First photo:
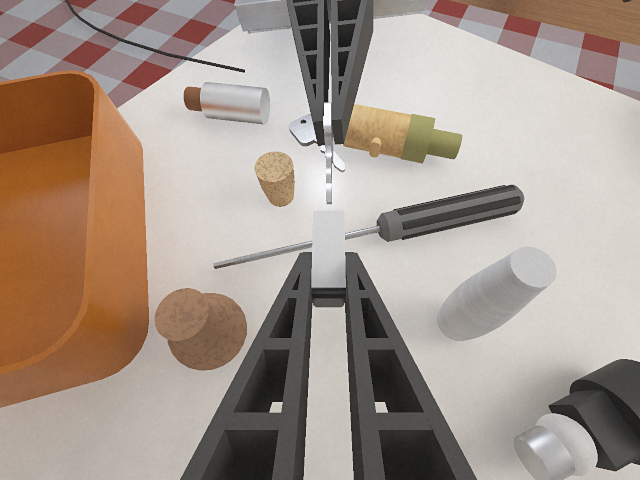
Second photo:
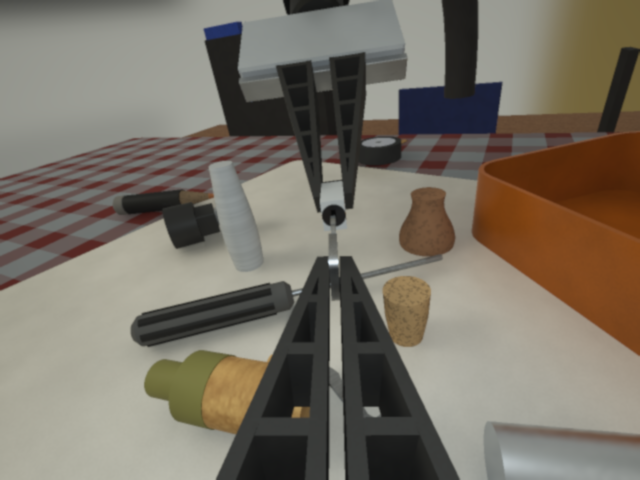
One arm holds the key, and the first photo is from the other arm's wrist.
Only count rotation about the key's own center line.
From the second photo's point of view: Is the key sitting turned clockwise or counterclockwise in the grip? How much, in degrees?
Counterclockwise, 3°
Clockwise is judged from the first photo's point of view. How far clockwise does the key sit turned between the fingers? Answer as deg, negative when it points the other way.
3
